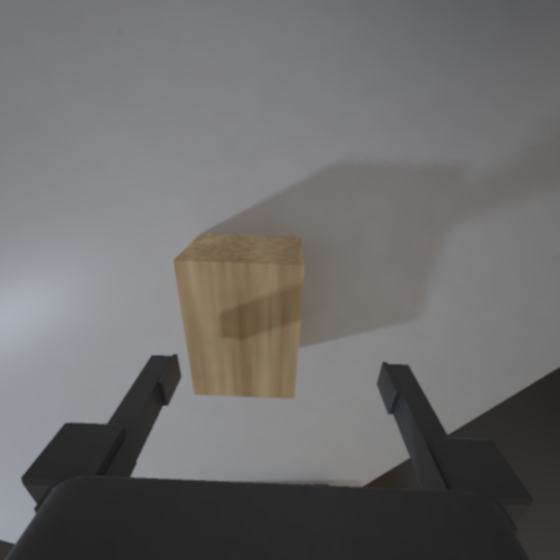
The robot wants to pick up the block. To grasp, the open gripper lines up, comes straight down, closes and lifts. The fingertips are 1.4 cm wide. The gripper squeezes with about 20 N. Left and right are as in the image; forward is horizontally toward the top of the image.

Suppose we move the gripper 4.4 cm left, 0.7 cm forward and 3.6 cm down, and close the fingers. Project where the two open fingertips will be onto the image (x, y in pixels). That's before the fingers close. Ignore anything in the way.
(122, 307) and (281, 313)

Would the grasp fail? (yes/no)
yes

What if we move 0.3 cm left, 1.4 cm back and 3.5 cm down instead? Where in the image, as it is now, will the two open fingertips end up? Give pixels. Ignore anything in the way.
(200, 339) and (352, 344)

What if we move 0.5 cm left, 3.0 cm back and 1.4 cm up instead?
(169, 436) and (367, 444)

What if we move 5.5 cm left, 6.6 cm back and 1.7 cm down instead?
(120, 424) and (263, 429)

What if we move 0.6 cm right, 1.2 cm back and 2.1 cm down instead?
(208, 353) and (374, 360)

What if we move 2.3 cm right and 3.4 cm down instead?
(242, 321) and (402, 327)

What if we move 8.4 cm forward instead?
(135, 158) and (423, 167)
